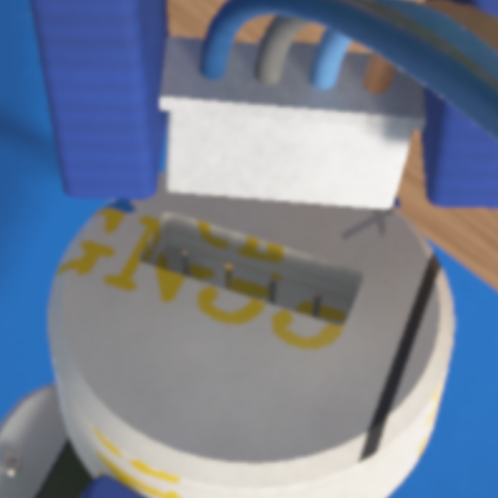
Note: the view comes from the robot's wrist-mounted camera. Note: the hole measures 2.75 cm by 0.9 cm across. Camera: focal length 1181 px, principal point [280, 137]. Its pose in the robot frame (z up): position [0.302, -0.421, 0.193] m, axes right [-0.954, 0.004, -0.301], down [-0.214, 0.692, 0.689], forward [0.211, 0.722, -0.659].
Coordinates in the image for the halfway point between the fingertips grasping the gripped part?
[292, 134]

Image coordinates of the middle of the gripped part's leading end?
[279, 172]

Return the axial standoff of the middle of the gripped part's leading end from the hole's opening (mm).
12.7 mm

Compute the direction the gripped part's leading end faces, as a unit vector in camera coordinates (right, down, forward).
[-0.09, 0.62, 0.78]

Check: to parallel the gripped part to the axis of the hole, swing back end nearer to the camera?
no

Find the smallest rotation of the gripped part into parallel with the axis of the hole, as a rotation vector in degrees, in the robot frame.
[4, 0, 5]

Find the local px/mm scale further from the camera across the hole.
6.3

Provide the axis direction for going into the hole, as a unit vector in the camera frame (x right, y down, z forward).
[-0.04, 0.70, 0.72]

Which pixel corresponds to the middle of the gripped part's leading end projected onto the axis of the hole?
[253, 200]

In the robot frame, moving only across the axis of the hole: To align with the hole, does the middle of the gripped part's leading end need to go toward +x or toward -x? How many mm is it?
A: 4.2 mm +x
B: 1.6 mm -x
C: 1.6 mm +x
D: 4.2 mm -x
C

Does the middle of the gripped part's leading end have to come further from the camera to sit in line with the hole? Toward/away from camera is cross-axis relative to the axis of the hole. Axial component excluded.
no

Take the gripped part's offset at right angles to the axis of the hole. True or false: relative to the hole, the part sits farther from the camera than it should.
True

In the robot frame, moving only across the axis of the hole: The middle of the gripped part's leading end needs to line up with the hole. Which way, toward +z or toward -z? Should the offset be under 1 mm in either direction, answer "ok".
+z

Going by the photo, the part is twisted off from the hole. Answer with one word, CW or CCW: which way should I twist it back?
CW

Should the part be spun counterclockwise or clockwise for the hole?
Clockwise

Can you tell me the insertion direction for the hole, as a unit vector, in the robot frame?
[0.04, 1.00, 0.02]

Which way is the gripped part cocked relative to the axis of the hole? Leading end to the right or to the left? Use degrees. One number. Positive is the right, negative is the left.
-3

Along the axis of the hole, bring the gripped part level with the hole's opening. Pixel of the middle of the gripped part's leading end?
[276, 239]

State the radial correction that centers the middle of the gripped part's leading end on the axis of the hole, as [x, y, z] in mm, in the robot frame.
[1.6, -0.2, 5.2]

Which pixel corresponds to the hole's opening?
[251, 266]

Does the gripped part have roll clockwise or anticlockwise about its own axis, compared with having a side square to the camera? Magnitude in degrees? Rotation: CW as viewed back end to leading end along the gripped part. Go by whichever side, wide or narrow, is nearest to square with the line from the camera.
anticlockwise, 5 deg

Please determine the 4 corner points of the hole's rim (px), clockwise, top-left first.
[165, 210], [366, 272], [343, 327], [136, 260]
